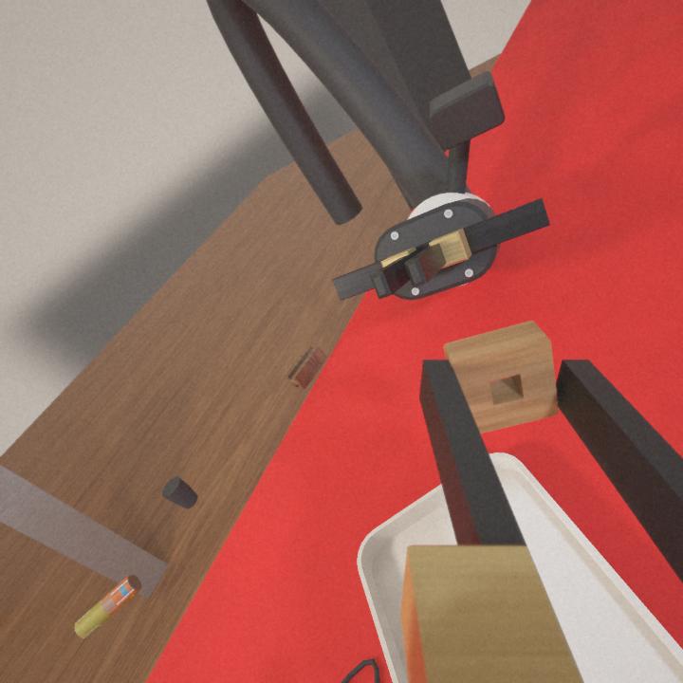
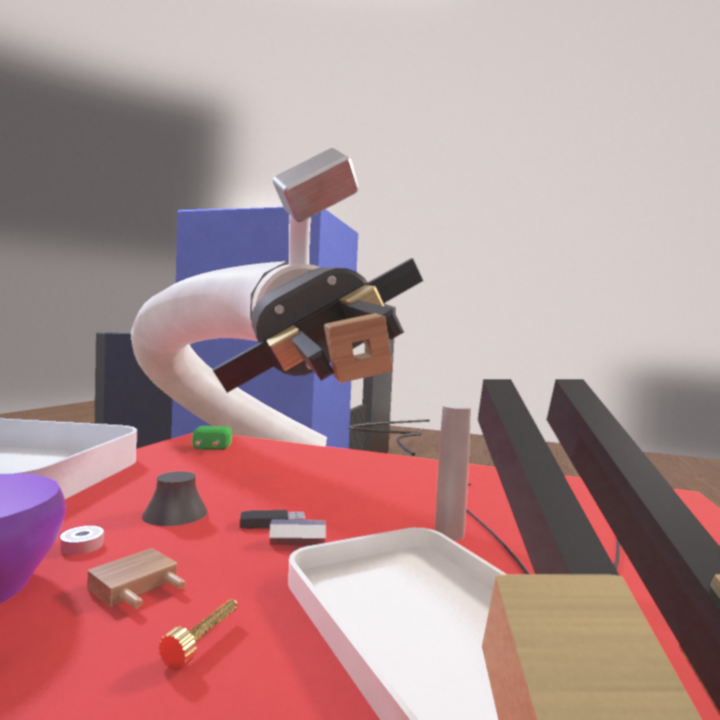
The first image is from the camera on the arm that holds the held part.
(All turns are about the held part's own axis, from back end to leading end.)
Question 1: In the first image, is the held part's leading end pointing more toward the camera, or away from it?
Away
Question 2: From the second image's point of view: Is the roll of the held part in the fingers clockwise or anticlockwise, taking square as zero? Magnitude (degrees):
Clockwise, 18°
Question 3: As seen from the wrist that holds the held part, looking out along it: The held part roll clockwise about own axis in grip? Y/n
No
